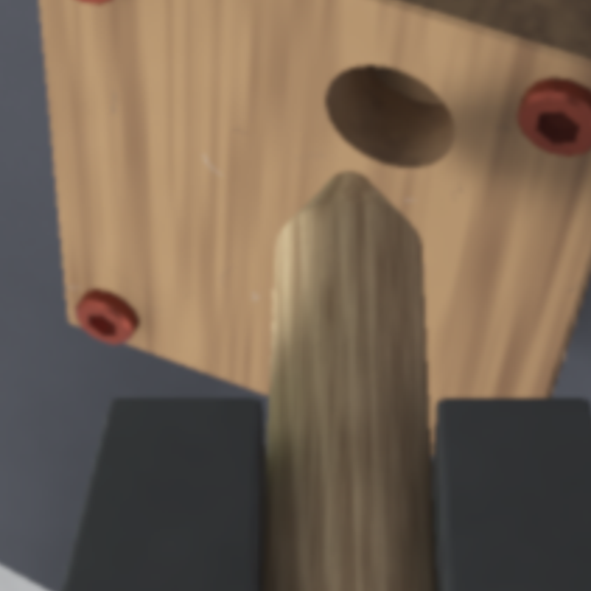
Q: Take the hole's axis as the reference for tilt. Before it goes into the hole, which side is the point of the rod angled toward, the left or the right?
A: It's angled toward the left.
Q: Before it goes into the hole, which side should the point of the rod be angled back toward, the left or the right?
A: It should be angled back toward the right.
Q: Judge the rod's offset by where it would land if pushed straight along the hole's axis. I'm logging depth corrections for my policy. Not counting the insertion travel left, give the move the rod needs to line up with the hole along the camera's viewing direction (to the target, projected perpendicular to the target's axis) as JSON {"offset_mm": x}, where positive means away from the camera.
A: {"offset_mm": 1}
